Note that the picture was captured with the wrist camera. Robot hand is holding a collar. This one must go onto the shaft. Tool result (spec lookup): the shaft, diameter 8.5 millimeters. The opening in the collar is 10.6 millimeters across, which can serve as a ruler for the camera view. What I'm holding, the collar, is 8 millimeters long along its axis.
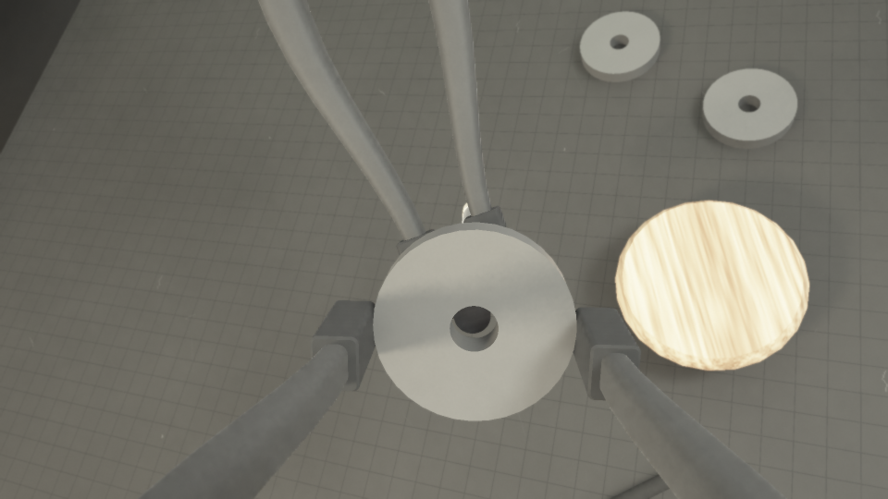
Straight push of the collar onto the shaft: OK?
Yes. It's lined up and straight, so slide it straight on.
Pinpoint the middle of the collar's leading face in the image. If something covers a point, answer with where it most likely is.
x=474, y=316
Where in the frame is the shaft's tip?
x=472, y=316
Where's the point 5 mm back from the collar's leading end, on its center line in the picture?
x=474, y=324
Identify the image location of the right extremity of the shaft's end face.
x=490, y=317
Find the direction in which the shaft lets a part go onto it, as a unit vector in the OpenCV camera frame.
[0.05, -0.25, 0.97]
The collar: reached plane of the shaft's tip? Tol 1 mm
yes
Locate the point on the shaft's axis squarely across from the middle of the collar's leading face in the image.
x=472, y=316
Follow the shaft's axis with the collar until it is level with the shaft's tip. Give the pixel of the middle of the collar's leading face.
x=474, y=316
